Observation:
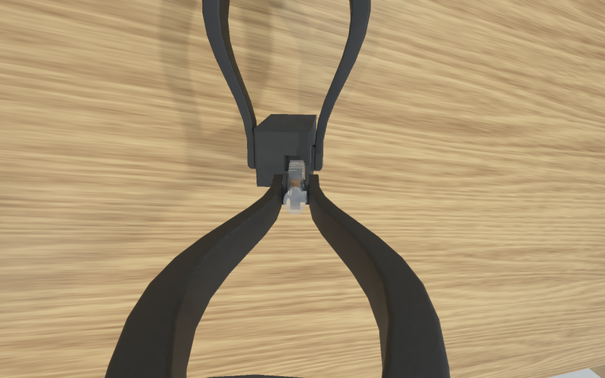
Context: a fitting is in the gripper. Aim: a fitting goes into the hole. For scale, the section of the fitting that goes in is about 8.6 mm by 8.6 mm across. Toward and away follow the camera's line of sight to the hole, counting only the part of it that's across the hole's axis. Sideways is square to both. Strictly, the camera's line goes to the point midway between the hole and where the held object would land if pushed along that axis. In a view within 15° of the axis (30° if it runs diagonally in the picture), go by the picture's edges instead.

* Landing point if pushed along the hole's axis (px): [299, 165]
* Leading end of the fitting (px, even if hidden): [297, 169]
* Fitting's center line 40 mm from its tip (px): [294, 199]
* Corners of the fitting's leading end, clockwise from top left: [289, 163], [304, 163], [304, 176], [290, 176]
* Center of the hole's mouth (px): [292, 163]
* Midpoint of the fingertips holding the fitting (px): [296, 182]

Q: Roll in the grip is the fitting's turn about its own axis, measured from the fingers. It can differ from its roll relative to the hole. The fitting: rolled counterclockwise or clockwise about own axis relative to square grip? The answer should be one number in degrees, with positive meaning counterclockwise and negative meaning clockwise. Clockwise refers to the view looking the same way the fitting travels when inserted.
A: 0.0
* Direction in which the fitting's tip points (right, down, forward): [0.01, -0.38, 0.92]

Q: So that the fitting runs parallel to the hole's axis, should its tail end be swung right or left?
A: Left
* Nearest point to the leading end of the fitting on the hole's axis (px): [290, 168]
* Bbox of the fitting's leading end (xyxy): [289, 163, 304, 176]
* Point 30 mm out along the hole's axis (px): [284, 181]
